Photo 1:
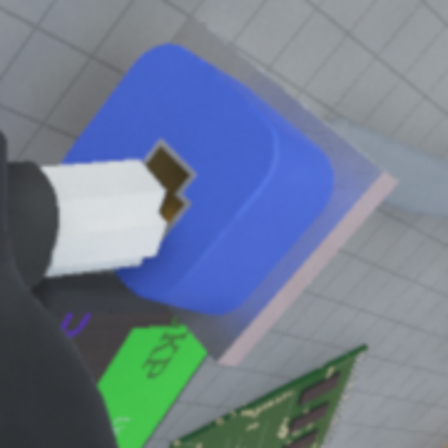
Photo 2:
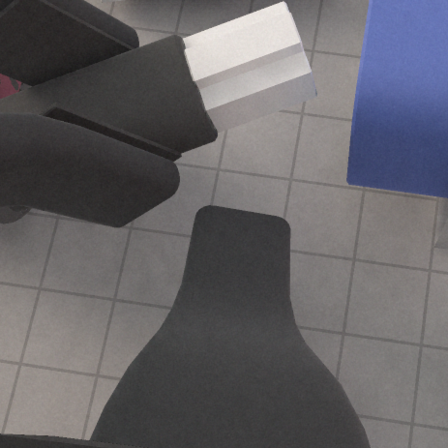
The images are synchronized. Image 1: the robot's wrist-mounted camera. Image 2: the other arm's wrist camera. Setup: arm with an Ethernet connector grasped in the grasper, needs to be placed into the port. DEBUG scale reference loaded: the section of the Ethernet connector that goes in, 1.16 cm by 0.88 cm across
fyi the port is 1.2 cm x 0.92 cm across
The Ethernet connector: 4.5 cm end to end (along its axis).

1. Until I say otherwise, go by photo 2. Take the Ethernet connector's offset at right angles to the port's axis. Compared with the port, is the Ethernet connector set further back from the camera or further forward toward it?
Further forward
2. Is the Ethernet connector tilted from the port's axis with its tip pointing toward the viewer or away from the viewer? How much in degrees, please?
away, 8.5 degrees
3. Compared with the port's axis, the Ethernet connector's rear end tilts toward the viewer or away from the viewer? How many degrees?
toward, 8.5 degrees
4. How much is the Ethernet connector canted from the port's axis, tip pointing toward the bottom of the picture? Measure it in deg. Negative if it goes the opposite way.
-26.5
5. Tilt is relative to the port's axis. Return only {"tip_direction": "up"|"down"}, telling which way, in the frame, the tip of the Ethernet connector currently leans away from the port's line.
{"tip_direction": "up"}
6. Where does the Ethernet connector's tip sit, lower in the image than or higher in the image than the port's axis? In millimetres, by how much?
higher, 3 mm
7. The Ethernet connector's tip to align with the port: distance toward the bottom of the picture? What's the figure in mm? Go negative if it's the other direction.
+3
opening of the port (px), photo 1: (148, 194)
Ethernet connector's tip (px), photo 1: (141, 212)
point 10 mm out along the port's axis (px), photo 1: (104, 176)
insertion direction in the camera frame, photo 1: [0.66, 0.21, 0.73]
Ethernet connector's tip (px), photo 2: (302, 49)
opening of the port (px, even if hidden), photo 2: (359, 81)
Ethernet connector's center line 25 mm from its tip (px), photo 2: (131, 111)
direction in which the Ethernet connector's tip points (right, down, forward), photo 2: [0.94, -0.33, -0.04]
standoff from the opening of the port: 8 mm
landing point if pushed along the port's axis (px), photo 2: (361, 56)
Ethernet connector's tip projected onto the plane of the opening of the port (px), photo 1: (176, 225)
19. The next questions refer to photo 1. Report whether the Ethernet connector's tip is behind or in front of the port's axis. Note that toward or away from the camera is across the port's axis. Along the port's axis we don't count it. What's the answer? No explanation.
in front
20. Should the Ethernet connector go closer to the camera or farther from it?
Farther
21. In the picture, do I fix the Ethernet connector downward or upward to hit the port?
Fix it upward in the picture.
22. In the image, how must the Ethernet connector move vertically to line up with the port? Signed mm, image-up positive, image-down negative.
+3 mm
